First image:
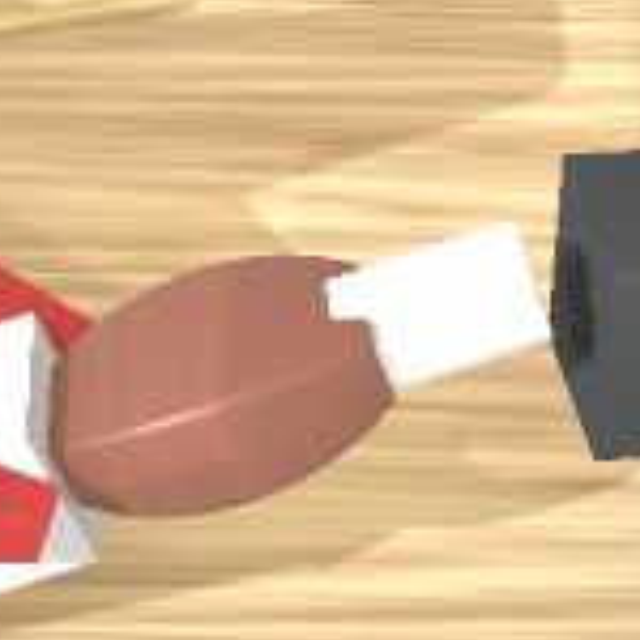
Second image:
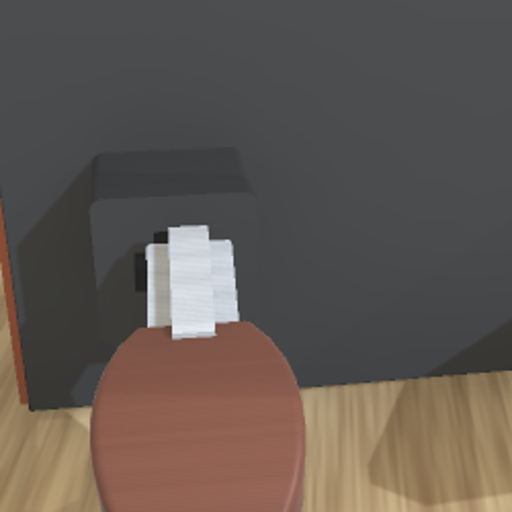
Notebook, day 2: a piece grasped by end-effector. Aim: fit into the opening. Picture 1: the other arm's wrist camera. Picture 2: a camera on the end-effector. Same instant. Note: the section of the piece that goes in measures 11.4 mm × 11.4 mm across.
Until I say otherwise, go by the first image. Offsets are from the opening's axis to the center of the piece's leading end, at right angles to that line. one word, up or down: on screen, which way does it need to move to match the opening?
down
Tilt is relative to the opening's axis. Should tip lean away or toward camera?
away
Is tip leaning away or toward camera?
toward
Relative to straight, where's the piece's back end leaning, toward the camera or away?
It's leaning away from the camera.
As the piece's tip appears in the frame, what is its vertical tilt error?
Tip tilted up
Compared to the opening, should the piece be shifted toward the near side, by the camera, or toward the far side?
Toward the far side, 4 mm.
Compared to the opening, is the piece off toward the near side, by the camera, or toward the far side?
Toward the near side, 4 mm.
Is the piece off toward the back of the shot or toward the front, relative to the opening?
Toward the front
